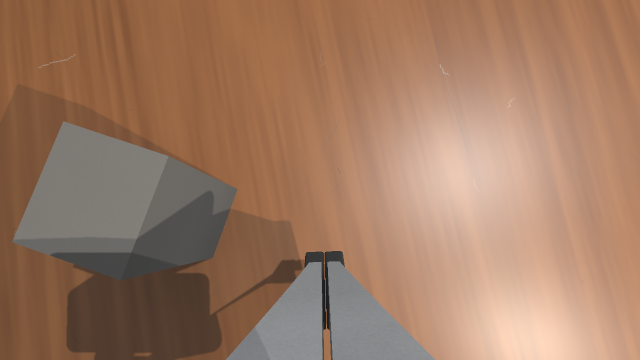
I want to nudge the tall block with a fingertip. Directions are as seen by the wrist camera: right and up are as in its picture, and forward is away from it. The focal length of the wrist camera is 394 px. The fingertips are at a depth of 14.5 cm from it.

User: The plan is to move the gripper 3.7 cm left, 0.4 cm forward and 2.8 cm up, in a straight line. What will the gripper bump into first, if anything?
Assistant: The tall block

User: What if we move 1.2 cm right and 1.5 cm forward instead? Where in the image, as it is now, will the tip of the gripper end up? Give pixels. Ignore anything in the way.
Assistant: [353, 265]
